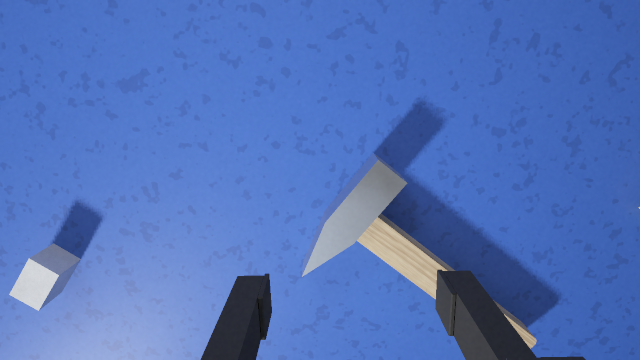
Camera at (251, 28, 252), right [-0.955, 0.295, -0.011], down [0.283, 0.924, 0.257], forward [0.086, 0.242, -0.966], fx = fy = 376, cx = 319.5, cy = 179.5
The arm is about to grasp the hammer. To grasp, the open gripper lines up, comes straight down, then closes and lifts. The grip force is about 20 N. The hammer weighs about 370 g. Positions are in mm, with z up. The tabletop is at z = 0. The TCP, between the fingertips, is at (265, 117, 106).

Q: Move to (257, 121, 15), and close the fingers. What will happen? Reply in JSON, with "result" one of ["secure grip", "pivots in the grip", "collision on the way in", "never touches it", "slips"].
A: {"result": "secure grip"}

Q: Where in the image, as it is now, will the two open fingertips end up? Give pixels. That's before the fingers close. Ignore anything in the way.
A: (302, 221) and (409, 218)

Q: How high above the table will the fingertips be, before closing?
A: 15 mm

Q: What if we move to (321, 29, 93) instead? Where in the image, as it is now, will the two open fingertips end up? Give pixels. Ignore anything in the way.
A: (84, 134) and (252, 129)

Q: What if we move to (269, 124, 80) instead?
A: (274, 279) and (416, 276)
